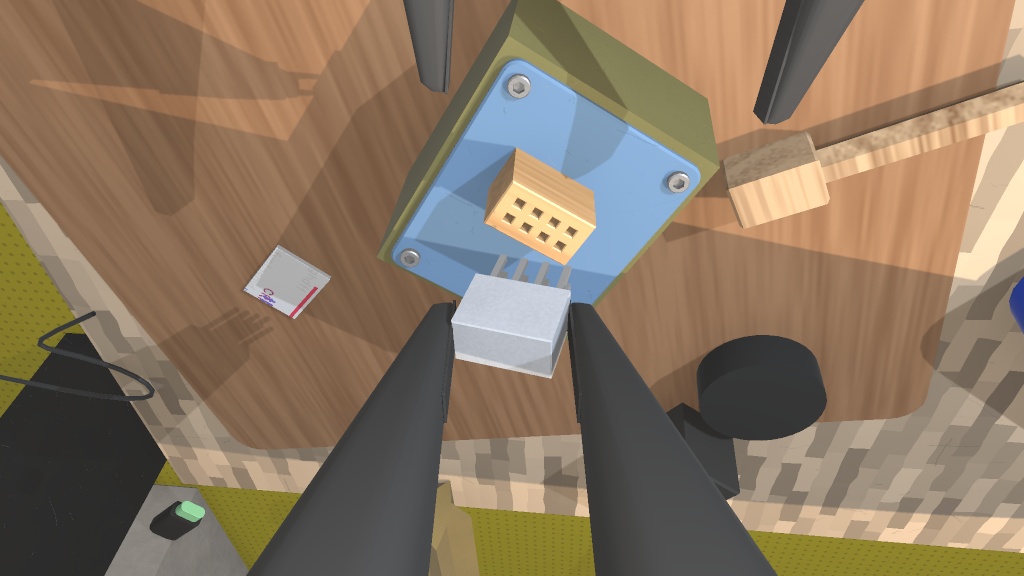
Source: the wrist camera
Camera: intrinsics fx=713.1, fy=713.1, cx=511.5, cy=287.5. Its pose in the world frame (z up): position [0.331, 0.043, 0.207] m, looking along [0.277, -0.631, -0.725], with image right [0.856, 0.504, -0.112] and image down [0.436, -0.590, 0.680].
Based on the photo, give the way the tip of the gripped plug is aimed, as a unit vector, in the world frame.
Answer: [0.17, 0.07, -0.98]
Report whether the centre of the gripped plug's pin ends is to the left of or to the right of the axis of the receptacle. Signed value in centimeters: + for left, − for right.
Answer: 0.05
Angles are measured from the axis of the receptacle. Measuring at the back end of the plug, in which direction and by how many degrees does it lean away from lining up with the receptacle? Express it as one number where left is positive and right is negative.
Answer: +13.8°
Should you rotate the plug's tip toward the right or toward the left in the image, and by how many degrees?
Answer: Toward the left, 13.8°
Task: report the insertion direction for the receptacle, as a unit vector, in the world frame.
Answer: [0.00, -0.12, -0.99]
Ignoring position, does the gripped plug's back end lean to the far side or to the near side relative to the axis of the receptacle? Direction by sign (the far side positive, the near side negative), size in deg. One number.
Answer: 4.2
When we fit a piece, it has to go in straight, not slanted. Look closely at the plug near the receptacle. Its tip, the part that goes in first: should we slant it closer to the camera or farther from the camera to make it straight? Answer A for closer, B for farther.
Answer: B
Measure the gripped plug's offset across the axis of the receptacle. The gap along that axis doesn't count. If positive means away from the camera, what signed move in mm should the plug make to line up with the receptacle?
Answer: -0.9 mm
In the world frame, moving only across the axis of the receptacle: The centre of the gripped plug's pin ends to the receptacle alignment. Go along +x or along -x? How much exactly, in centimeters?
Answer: 0.00 cm
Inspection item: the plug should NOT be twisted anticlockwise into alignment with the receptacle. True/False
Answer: True
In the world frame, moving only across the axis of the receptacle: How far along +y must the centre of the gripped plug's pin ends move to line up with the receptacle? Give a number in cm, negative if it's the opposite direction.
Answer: 0.10
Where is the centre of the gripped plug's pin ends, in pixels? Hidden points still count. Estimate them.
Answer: (535, 271)
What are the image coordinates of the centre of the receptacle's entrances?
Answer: (539, 225)
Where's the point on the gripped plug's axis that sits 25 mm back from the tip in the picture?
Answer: (503, 345)
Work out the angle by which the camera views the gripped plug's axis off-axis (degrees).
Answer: 42.2°
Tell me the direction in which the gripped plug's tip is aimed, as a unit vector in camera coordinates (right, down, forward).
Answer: [0.29, -0.63, 0.72]
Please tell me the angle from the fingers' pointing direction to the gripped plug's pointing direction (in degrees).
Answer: 18.9°
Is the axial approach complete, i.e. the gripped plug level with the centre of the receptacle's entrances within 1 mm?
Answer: No
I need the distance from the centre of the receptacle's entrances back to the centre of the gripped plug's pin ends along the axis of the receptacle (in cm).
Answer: 1.82 cm
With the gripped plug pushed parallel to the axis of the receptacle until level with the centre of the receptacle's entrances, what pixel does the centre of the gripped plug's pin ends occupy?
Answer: (537, 228)
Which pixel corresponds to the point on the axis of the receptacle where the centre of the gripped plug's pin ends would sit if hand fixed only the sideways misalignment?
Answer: (537, 268)
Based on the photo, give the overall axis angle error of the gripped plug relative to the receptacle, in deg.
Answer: 14.4°
